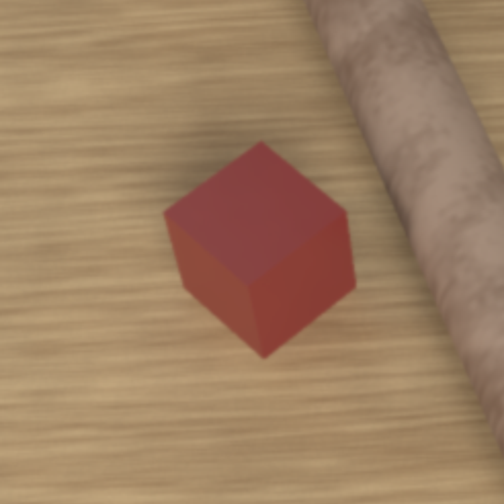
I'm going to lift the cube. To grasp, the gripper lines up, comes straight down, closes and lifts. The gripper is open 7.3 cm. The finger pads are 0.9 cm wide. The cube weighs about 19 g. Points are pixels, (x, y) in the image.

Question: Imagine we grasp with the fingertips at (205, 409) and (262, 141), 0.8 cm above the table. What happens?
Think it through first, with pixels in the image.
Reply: Way in: clear.
The fingers overlap it by 2.0 cm from their tips.
Width at the pads: 3.7 cm
Once gripped, the pads press on it about 10° from head-on.
Weight: about 19 g
Center of mass: (262, 250), 0.7 cm horizontally from the middle of where it's gripped
The pads can hold that.
Answer: It's held firmly, and lifts cleanly.
